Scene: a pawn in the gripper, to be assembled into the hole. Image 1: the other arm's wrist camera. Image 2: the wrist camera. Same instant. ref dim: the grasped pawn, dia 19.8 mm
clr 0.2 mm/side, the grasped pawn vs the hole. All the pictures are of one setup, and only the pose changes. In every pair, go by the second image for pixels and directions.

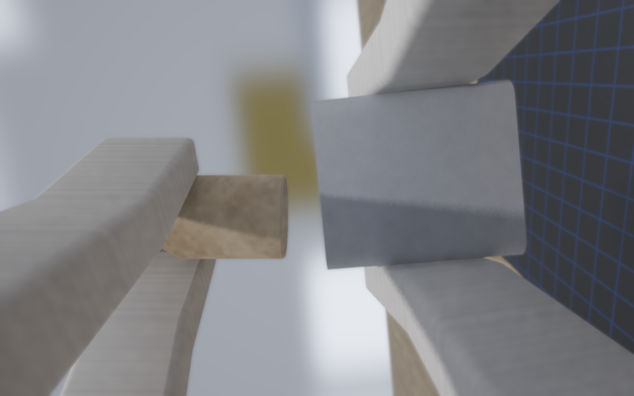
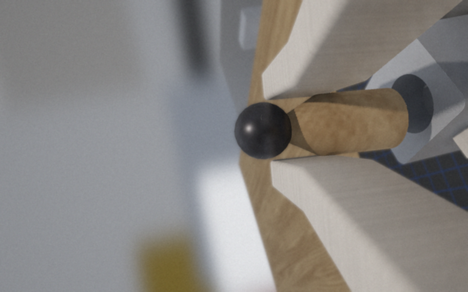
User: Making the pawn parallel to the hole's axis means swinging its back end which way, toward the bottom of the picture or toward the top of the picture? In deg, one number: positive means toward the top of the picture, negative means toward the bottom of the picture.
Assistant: -7

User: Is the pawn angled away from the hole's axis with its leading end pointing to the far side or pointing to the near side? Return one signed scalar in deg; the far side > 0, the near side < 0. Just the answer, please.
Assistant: 0

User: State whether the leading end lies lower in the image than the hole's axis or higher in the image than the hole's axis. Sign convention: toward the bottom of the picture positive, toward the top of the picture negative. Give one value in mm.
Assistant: 3.0
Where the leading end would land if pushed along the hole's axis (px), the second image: [414, 112]

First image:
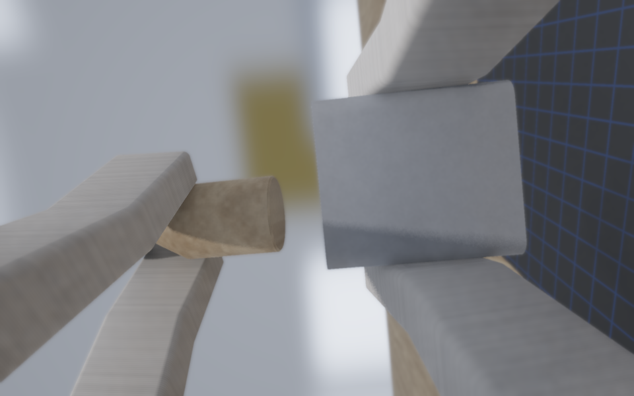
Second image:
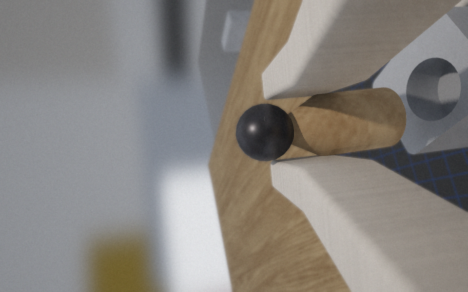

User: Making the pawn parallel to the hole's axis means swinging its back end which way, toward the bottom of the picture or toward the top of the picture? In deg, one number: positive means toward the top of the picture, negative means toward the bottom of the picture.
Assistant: 2

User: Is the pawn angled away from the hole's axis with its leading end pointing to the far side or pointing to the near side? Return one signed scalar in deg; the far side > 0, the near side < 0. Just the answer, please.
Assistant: -2

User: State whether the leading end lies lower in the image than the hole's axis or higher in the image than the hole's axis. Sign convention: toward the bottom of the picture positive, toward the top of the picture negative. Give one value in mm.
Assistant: 7.5
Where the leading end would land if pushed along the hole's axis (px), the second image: [416, 114]

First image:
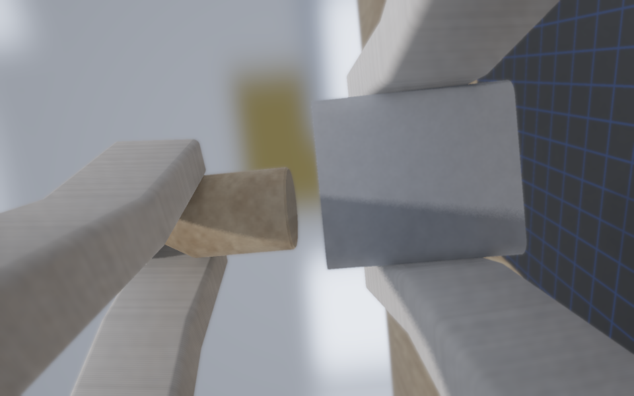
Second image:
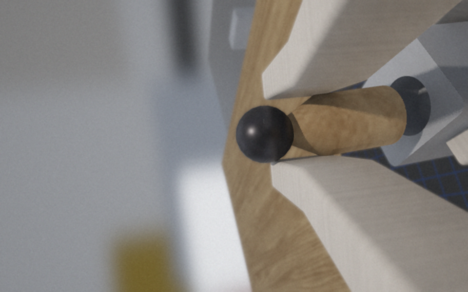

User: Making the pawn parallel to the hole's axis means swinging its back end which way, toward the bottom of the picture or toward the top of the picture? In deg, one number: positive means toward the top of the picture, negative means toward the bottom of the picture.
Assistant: 0

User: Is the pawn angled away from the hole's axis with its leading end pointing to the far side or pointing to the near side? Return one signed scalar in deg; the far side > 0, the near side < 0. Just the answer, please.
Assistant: 0

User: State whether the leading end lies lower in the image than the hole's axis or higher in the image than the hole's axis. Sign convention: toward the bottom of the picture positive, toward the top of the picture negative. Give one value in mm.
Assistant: 1.9
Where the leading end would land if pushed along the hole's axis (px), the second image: [405, 111]

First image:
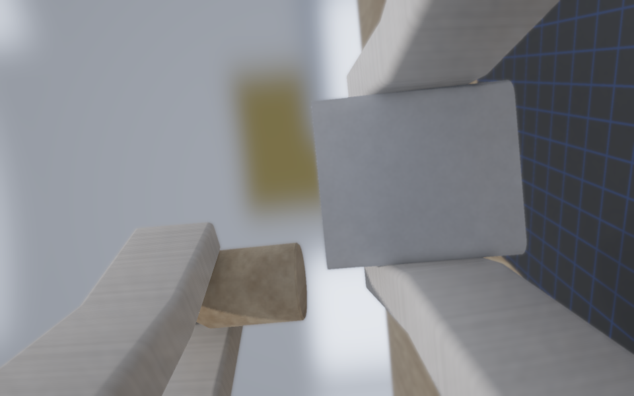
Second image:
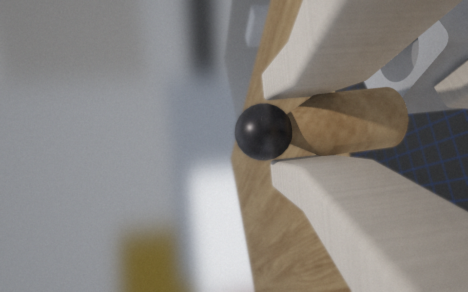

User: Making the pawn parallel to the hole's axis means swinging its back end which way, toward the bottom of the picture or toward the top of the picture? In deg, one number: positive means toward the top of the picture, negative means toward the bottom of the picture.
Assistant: 1

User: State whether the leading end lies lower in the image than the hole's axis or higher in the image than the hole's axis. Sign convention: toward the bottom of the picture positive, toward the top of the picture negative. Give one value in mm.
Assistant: 21.2
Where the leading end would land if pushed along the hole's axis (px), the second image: [409, 115]

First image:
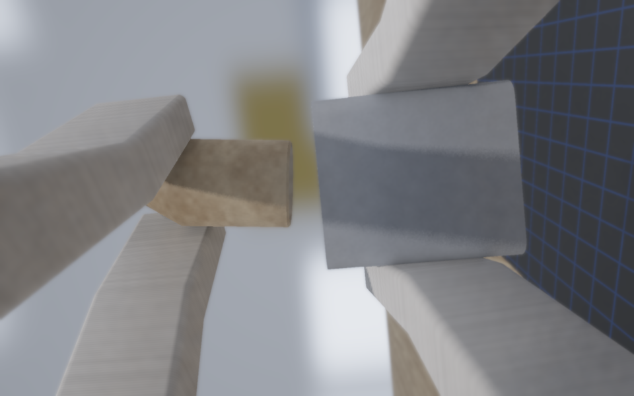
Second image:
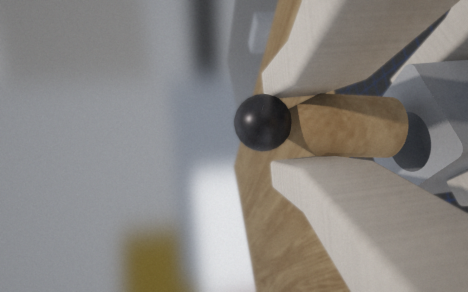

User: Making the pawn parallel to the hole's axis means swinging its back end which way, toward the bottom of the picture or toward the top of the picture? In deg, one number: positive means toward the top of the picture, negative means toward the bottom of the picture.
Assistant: -7

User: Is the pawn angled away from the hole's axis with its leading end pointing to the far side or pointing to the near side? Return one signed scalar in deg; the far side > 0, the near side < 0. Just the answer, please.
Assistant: 1

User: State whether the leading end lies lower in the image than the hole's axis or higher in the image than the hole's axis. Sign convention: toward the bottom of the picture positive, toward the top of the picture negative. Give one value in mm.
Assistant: -5.3
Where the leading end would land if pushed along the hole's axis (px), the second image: [407, 125]
